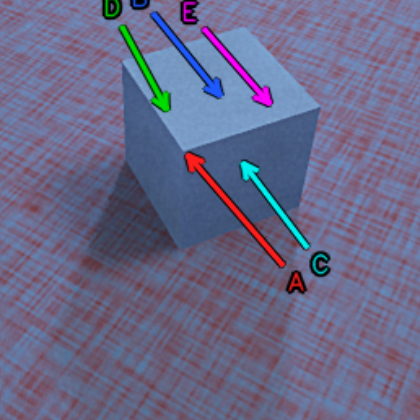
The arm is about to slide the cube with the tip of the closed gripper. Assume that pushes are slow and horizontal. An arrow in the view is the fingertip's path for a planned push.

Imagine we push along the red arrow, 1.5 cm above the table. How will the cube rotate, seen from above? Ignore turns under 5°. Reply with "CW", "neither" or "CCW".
CW
